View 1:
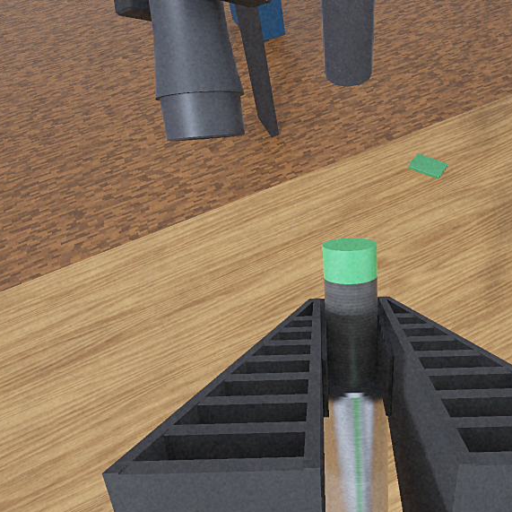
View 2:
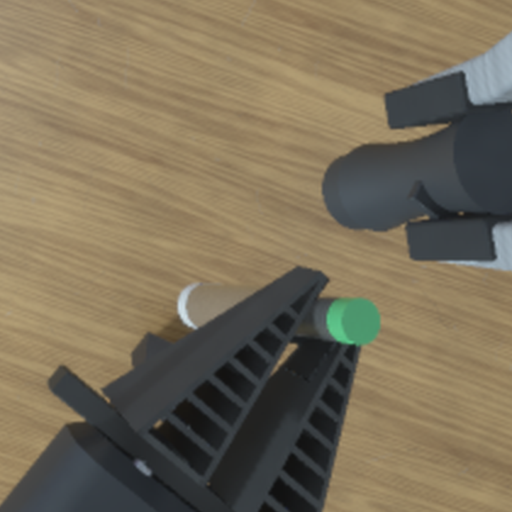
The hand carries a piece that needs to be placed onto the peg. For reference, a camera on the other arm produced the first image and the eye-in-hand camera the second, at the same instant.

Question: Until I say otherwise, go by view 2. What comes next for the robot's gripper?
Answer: Move the piece 28.5 mm down in the image and 13.9 mm away from the camera. Then push it straight on.
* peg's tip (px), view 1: (349, 244)
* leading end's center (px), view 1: (206, 138)
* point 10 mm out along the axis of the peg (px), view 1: (348, 193)
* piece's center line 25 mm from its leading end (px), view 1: (187, 5)
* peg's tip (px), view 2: (361, 321)
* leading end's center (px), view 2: (355, 191)
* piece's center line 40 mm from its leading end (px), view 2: (485, 162)
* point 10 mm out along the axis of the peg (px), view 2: (386, 323)
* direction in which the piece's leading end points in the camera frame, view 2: [-0.36, 0.20, 0.91]
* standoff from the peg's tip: 21.3 mm
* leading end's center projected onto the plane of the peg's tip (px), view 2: (304, 199)
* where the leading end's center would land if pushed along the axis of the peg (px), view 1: (217, 236)
